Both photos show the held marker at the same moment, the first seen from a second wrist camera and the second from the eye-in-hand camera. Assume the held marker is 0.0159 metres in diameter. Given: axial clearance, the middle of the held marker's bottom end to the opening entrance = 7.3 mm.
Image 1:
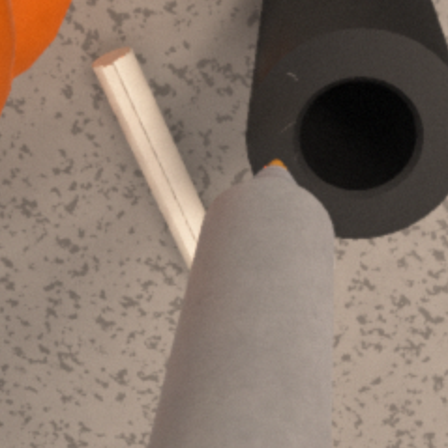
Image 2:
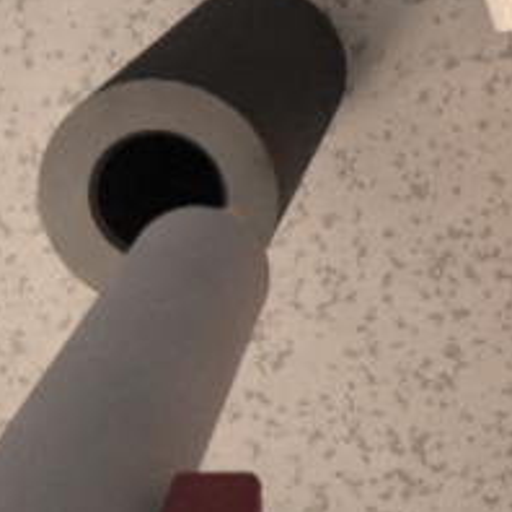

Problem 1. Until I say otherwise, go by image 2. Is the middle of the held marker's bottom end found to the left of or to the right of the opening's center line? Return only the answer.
right
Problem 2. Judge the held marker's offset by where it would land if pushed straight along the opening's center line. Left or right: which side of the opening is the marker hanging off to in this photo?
right
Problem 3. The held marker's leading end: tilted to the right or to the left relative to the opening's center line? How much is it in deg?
left, 1.5°
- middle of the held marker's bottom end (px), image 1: (276, 165)
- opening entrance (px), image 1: (358, 139)
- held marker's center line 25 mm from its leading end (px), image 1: (265, 253)
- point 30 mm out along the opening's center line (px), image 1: (368, 239)
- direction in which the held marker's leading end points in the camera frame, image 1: [0.05, -0.54, 0.84]
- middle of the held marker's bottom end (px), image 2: (232, 213)
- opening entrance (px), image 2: (157, 197)
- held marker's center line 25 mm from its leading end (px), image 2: (193, 286)
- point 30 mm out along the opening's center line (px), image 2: (91, 281)
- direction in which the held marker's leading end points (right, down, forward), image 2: [-0.02, -0.19, 0.98]
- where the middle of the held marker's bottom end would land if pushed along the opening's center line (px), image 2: (243, 195)
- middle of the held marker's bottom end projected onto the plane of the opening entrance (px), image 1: (277, 144)
